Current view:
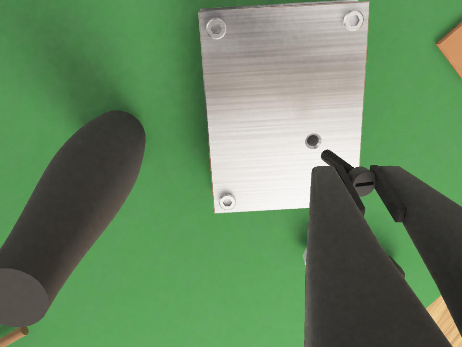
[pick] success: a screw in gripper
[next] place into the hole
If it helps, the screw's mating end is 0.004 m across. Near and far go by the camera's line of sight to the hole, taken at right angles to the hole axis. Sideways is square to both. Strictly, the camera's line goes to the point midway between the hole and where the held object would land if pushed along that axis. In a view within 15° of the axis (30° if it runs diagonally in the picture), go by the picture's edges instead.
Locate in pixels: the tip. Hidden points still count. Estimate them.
[326, 155]

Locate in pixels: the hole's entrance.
[313, 141]

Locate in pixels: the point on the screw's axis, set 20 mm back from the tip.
[357, 179]

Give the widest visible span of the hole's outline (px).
12 px

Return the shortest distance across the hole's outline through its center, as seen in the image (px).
11 px

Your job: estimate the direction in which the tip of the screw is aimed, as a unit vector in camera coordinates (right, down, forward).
[-0.23, -0.37, 0.90]

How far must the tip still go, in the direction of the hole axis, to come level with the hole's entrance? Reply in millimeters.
20.8 mm

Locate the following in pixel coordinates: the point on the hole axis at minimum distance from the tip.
[325, 162]

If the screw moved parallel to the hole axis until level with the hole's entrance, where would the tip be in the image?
[313, 134]

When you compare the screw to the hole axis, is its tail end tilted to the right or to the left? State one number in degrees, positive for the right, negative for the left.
11

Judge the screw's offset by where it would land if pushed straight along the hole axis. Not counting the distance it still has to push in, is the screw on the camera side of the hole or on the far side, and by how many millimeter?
On the camera side, 2.2 mm.

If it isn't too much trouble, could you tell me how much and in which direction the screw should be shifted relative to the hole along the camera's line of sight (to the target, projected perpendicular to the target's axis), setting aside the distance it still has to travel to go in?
2.2 mm away from the camera

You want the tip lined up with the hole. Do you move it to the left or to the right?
left

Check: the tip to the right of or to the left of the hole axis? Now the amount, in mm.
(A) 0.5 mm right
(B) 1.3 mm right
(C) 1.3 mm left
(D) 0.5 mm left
B
